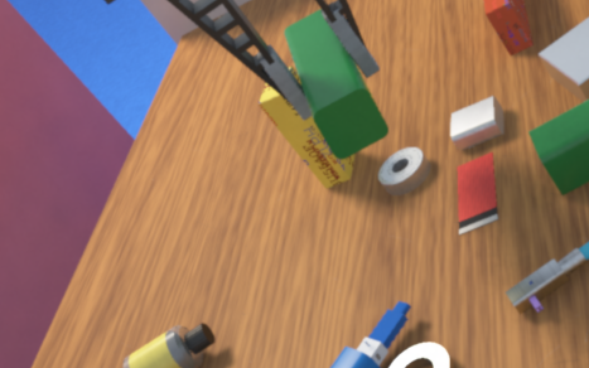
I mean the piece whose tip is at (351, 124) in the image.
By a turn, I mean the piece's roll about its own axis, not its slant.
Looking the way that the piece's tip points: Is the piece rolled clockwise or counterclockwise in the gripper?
Counterclockwise

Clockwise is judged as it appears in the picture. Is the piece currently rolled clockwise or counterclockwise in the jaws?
Clockwise

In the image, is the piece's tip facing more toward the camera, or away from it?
Toward
